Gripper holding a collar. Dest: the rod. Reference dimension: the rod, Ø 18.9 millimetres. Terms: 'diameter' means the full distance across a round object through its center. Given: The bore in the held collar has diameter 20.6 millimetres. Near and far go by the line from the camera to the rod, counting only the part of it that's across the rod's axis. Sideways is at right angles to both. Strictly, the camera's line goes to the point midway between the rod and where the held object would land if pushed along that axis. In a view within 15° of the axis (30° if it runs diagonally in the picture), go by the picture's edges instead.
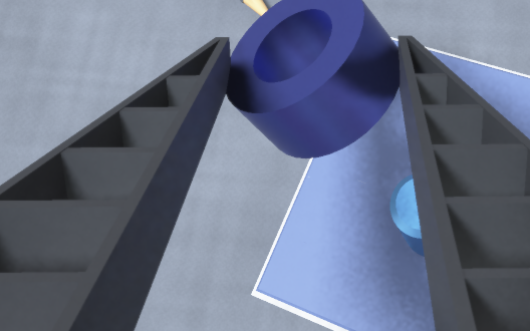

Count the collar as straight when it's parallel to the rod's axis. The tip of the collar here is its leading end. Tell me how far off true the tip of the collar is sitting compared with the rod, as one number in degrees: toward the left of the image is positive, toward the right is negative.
-10.8°
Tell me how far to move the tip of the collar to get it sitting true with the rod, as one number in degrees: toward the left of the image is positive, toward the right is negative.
10.8°
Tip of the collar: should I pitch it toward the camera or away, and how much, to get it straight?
Away, 24.3°
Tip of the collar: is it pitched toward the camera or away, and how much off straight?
Toward, 24.3°
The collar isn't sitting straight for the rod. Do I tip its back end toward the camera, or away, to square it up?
Toward
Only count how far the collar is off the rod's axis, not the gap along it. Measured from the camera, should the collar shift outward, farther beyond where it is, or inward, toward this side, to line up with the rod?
Inward
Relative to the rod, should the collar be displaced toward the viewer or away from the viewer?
Toward the viewer
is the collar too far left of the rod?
yes
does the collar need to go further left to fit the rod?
no
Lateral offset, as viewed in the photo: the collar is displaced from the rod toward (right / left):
Left
